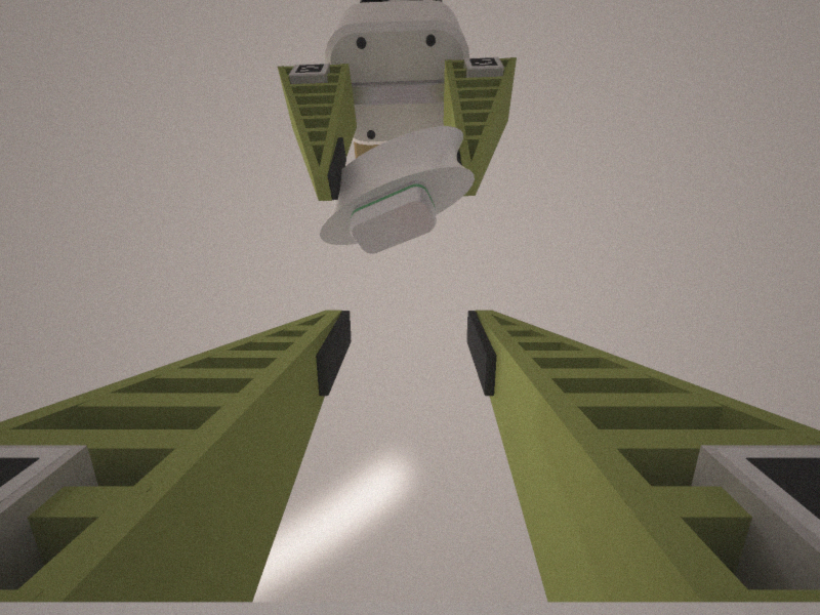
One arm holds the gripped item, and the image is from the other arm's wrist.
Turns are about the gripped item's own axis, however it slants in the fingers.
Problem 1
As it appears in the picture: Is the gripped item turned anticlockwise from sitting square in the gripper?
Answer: yes
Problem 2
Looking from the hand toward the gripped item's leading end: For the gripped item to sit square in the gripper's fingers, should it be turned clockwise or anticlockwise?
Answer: anticlockwise
